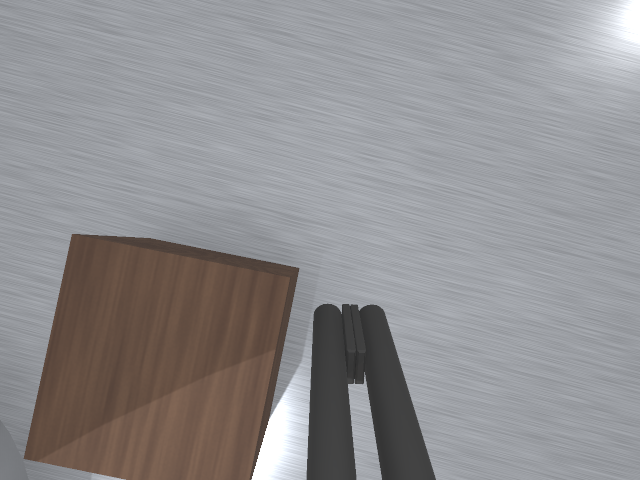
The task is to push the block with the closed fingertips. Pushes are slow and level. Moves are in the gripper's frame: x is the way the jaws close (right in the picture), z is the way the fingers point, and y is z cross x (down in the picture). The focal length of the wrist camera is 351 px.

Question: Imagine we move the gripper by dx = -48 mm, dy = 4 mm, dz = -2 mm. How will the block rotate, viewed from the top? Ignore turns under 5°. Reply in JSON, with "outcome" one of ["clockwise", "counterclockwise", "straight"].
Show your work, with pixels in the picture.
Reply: The push goes from (349, 318) to (200, 328).
In the picture, it goes mostly left.
The center of mass is at (188, 344). Projected to the push's height, it's at (176, 353).
The push's line passes above the center of mass.
Pushing left, above the center of mass, turns it counterclockwise.
Answer: {"outcome": "counterclockwise"}
